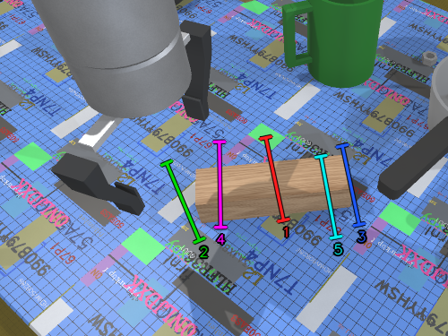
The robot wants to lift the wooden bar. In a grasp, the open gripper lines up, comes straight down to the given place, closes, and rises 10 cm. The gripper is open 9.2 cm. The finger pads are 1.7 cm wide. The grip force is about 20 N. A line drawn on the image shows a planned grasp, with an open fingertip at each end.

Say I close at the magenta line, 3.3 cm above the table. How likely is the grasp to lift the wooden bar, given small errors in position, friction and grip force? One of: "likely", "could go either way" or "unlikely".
unlikely
